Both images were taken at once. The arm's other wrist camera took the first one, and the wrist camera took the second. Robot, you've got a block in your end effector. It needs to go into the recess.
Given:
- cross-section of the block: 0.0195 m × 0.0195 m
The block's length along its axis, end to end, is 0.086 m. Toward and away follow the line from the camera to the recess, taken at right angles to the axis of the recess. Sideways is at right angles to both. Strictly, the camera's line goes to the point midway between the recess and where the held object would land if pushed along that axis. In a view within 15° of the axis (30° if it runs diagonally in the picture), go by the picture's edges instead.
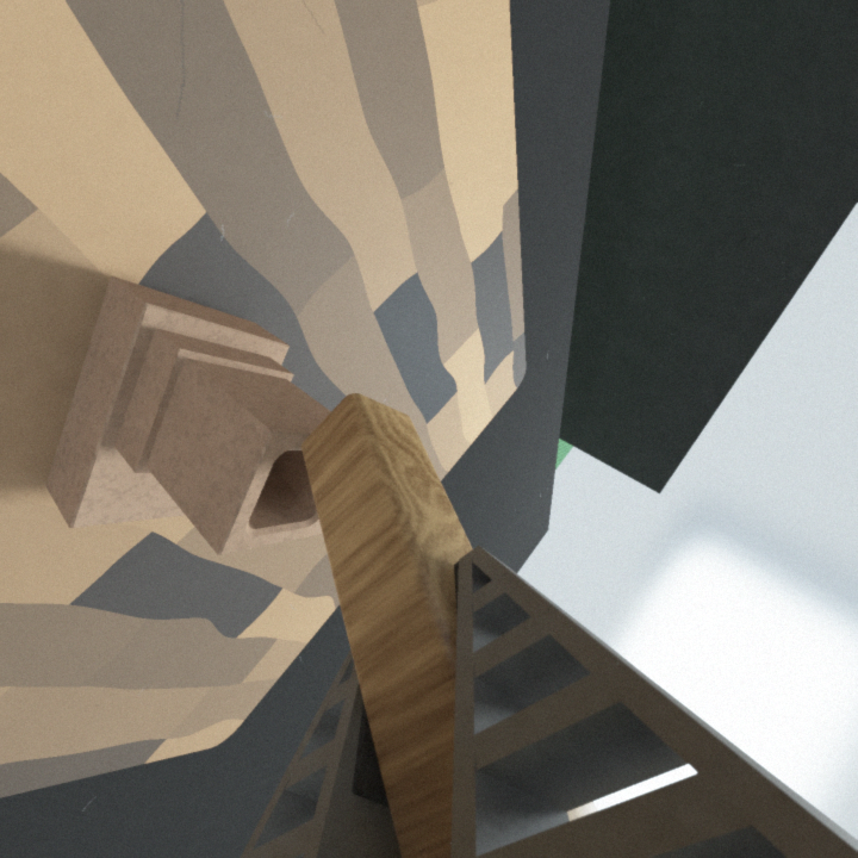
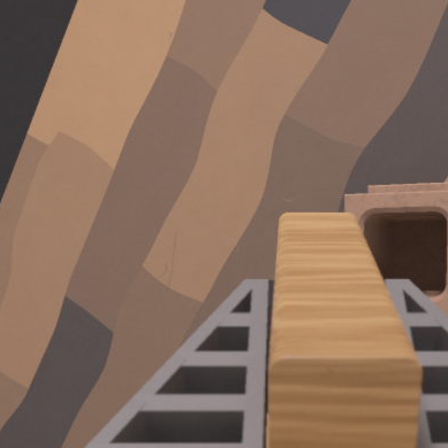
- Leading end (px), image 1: (357, 432)
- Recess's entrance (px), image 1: (301, 491)
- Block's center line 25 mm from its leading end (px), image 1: (391, 525)
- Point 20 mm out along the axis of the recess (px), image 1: (354, 540)
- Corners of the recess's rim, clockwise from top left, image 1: (282, 452), (348, 454), (316, 522), (246, 534)
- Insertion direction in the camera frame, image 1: [-0.74, -0.48, 0.47]
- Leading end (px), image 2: (317, 250)
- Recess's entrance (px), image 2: (403, 254)
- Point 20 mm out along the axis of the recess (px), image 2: (384, 253)
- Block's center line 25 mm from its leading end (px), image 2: (321, 280)
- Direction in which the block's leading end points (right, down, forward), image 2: [0.00, -0.36, 0.93]
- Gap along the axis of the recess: 7.1 mm
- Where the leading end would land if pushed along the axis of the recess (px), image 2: (326, 250)
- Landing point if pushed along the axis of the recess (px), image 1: (337, 417)

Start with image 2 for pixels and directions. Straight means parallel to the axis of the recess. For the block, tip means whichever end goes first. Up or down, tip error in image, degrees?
Up 15°

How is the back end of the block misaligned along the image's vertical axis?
Tilted down

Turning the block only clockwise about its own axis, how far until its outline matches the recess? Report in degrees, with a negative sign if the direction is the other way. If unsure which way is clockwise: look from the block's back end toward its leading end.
-3

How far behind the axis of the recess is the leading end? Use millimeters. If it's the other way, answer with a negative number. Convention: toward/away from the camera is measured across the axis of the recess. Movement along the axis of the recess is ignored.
+20.6

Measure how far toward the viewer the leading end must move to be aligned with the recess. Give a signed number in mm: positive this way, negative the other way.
+20.6

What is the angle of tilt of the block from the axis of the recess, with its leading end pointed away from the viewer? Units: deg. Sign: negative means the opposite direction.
+22

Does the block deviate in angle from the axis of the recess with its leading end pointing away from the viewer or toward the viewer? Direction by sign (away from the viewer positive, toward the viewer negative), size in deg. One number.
+22

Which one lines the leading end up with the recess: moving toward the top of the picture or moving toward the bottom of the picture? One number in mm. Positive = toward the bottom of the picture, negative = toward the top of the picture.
+0.1

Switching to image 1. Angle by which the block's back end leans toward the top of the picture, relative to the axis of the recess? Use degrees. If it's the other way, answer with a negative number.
-26

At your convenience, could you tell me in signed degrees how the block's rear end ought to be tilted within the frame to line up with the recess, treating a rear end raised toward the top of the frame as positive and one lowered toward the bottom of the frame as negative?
+26°
